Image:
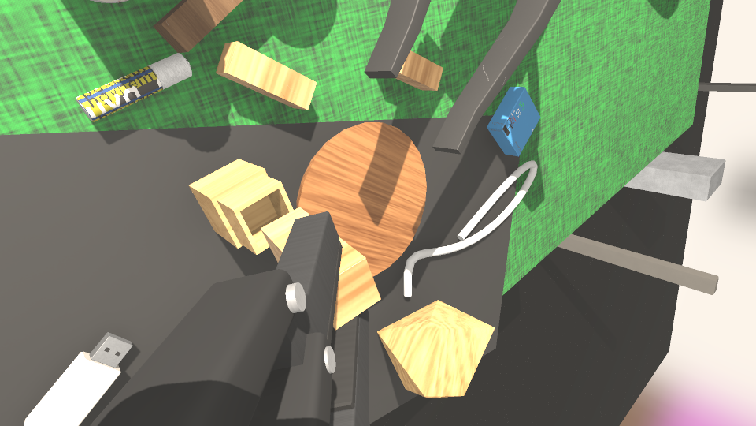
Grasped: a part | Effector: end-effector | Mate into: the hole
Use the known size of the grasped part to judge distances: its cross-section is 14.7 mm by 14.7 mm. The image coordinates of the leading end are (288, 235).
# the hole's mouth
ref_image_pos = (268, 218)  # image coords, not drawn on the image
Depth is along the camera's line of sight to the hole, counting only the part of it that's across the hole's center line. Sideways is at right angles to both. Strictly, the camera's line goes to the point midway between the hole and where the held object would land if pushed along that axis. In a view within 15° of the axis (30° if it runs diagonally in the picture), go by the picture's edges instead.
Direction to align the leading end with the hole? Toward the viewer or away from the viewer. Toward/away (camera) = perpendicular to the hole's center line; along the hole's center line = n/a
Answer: away

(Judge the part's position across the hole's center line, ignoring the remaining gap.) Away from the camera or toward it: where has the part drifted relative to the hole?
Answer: Toward it

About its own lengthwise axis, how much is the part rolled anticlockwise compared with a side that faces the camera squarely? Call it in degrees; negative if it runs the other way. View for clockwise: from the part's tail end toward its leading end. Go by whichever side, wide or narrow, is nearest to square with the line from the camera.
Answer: -18.3

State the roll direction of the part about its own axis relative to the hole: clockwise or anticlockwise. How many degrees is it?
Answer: 0.0°

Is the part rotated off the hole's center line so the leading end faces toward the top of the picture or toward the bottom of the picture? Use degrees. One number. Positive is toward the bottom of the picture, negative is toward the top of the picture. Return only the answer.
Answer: -6.8

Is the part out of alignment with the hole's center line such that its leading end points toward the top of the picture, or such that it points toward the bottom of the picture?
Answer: up

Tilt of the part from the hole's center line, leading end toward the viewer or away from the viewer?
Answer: away
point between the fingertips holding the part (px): (334, 270)
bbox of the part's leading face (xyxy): [260, 206, 314, 263]
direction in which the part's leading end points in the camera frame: [-0.53, -0.31, 0.79]
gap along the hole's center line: 40 mm
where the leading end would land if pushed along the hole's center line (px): (240, 207)
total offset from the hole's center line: 14 mm
